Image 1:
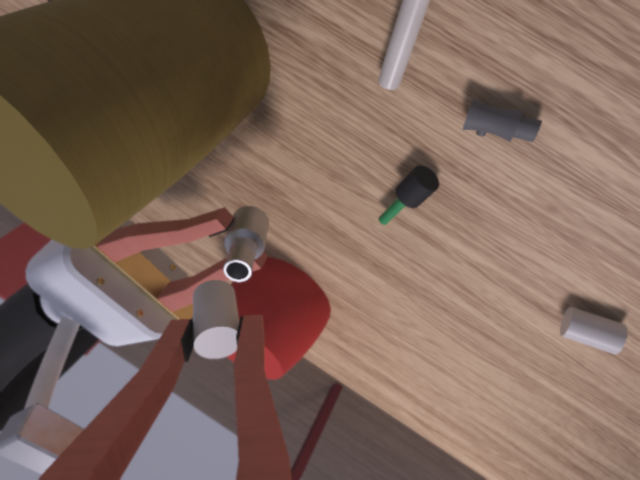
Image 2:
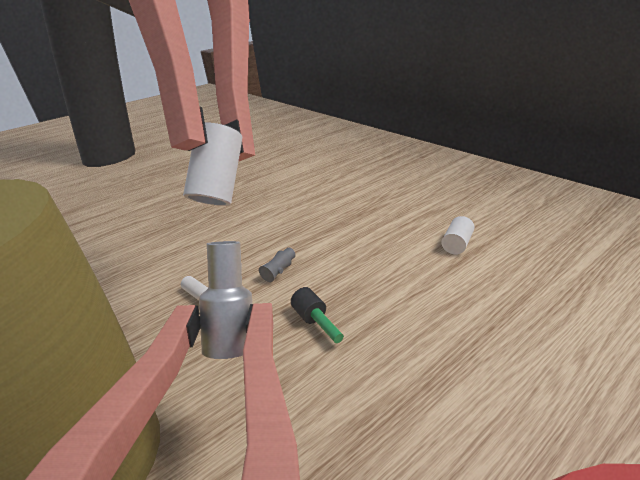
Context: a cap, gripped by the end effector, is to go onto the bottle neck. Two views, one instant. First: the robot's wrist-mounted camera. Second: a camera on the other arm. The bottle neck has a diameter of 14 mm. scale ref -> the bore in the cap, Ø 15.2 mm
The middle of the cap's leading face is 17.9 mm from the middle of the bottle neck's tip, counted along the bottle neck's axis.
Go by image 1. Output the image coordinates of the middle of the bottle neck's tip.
(237, 271)

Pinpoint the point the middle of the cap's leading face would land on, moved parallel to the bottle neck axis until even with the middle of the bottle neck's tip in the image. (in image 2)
(209, 244)

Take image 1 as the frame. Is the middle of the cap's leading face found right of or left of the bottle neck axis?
Left

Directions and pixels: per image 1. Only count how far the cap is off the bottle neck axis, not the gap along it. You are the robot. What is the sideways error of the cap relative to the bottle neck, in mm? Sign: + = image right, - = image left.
-7.5 mm

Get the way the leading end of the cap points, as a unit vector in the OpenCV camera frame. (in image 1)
[-0.27, -0.57, 0.78]

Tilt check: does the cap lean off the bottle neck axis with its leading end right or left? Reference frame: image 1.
Left

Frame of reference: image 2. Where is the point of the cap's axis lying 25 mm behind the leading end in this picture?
(217, 141)

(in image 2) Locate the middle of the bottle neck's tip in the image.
(223, 242)

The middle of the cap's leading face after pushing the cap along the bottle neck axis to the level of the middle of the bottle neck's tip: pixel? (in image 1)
(221, 270)

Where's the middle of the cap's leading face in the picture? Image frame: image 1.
(214, 294)

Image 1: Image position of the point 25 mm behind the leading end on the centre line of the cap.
(217, 335)

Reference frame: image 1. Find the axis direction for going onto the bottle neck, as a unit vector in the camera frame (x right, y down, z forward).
[0.00, -0.57, 0.82]

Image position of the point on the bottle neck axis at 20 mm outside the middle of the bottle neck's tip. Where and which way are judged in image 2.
(221, 195)

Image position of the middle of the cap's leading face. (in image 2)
(207, 200)

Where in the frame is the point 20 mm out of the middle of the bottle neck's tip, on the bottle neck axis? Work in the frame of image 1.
(230, 298)

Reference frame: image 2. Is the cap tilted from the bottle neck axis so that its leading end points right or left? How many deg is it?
Left, 12°

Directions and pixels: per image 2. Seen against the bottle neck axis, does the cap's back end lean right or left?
Right
